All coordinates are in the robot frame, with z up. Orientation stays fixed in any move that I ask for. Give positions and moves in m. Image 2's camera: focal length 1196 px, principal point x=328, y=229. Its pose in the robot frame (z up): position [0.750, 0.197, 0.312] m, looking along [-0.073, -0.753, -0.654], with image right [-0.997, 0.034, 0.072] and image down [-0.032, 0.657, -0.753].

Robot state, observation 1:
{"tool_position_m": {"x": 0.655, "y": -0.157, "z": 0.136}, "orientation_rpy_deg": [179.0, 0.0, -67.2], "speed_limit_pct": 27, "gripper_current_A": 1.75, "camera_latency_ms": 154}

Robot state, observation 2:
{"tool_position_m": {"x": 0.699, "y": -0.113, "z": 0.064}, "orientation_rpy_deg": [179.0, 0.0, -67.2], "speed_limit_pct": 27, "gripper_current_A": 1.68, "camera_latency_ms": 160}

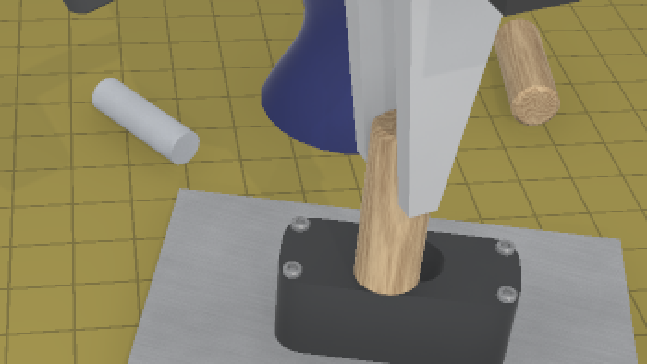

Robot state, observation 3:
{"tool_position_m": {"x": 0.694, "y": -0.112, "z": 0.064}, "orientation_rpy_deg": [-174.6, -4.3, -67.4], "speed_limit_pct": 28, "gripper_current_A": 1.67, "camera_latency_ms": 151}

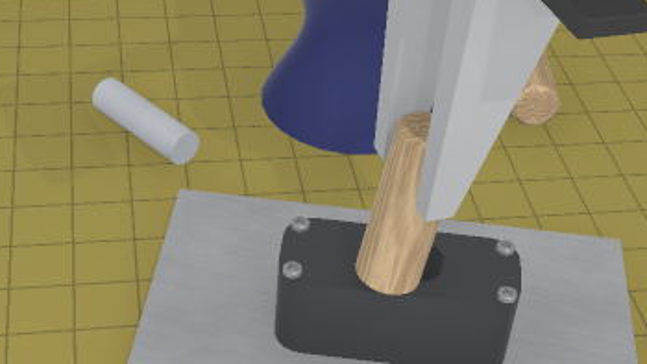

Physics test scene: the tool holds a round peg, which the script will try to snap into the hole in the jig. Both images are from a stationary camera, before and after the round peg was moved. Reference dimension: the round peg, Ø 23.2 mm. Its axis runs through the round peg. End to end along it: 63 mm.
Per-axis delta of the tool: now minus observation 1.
{"x": 0.039, "y": 0.045, "z": -0.072}
